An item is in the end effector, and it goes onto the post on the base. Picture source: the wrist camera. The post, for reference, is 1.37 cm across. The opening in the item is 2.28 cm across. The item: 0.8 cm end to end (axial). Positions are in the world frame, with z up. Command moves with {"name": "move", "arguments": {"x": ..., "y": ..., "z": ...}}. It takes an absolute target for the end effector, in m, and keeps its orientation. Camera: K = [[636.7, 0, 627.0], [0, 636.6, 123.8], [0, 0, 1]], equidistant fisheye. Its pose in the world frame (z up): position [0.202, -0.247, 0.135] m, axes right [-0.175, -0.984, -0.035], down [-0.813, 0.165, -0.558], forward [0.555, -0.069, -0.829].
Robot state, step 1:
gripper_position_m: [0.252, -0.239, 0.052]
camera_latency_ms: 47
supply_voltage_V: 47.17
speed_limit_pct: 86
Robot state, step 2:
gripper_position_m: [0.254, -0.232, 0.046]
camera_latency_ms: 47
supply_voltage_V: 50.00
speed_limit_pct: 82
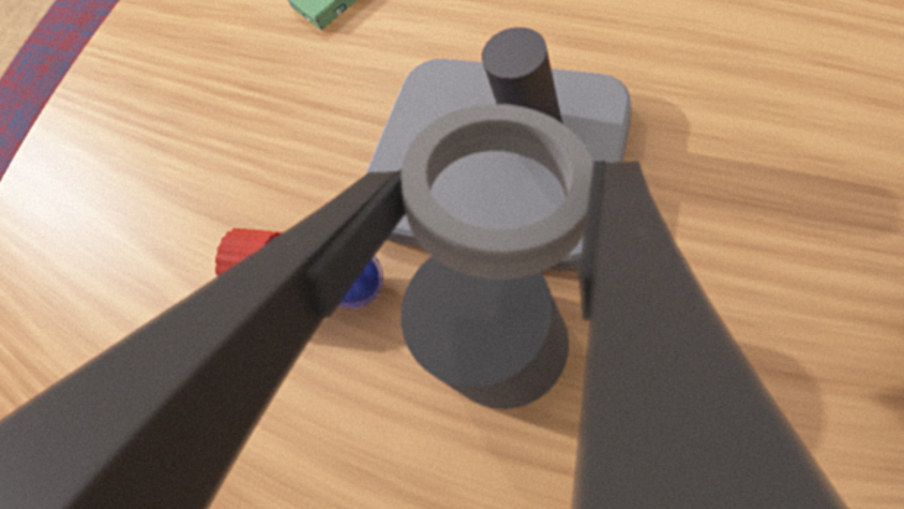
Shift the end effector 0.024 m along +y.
{"name": "move", "arguments": {"x": 0.254, "y": -0.208, "z": 0.046}}
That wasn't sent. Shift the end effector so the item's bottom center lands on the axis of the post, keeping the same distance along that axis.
{"name": "move", "arguments": {"x": 0.291, "y": -0.236, "z": 0.046}}
